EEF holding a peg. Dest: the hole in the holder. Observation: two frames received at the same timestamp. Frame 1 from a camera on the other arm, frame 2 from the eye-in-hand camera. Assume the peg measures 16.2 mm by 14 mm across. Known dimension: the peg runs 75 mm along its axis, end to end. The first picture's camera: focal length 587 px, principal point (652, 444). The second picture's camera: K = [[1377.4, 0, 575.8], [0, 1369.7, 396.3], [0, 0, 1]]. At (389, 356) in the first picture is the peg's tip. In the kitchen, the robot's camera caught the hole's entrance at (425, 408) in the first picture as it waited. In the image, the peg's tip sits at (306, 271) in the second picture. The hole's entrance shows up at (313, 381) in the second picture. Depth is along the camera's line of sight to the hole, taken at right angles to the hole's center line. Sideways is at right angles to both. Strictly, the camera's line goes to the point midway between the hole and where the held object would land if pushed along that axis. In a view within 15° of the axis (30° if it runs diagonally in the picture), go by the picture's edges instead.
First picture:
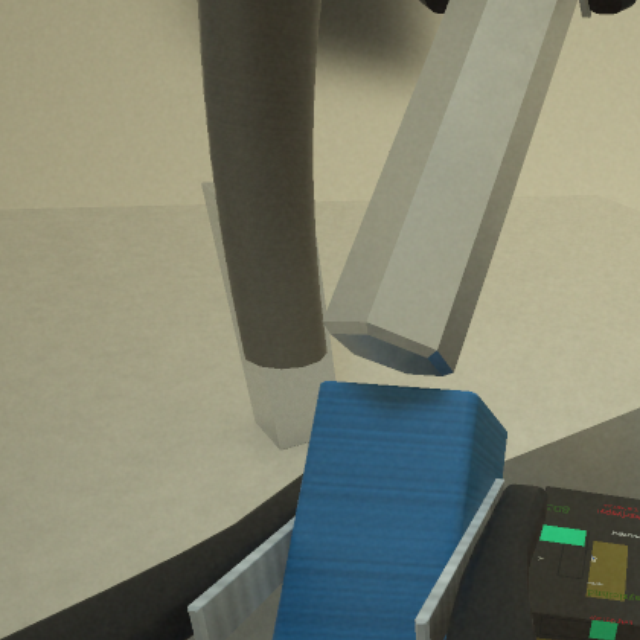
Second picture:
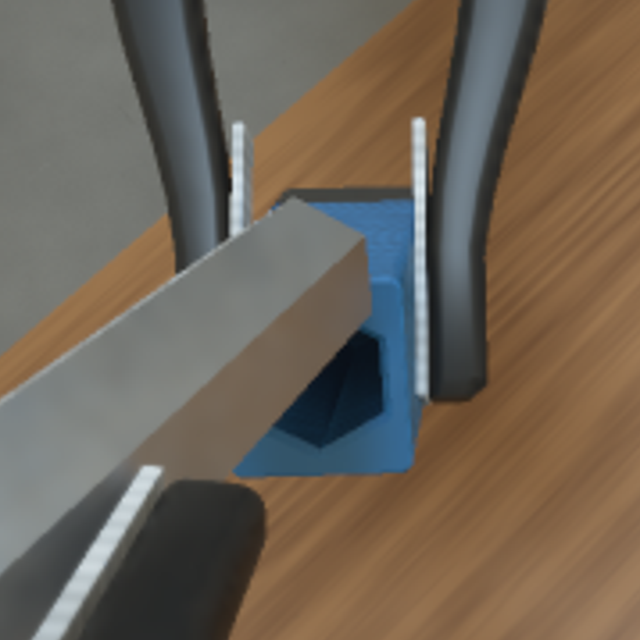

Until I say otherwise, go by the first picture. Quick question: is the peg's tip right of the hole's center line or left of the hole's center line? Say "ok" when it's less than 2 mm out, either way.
left
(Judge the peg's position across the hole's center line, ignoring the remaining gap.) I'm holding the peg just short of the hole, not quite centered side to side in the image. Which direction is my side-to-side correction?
Rightward.
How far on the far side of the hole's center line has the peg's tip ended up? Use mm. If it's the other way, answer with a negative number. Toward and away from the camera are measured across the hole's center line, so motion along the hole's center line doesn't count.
-12
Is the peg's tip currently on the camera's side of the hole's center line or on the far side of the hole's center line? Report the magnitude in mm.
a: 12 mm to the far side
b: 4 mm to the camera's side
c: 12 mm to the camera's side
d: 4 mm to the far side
c
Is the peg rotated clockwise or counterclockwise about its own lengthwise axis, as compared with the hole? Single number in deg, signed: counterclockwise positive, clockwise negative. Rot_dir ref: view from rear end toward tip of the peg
1
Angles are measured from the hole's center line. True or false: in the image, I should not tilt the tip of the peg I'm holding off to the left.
True
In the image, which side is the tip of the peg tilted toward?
Left
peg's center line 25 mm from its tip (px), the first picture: (449, 187)
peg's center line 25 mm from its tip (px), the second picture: (215, 351)
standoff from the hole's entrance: 3 mm
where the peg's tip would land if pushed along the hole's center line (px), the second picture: (310, 263)
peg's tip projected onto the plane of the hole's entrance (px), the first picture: (385, 379)
